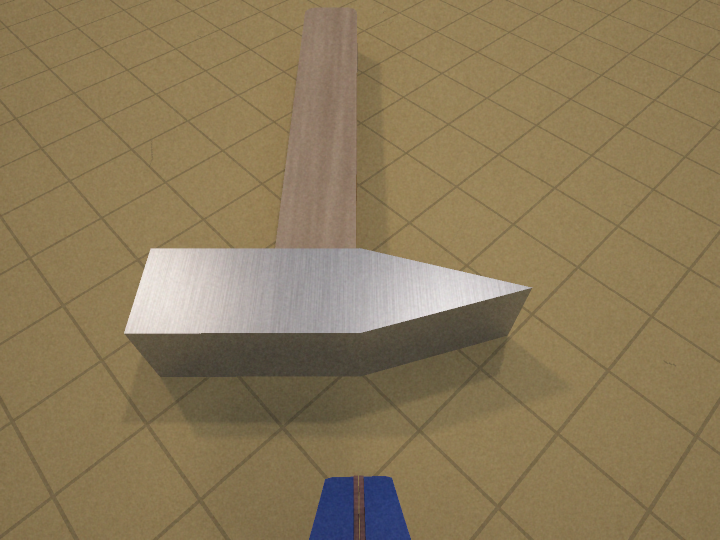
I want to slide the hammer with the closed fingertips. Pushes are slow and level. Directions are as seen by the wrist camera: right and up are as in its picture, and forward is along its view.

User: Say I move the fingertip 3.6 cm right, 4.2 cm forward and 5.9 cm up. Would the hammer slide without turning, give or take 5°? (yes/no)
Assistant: no

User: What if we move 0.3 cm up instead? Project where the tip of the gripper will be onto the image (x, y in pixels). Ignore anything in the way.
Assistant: (358, 469)
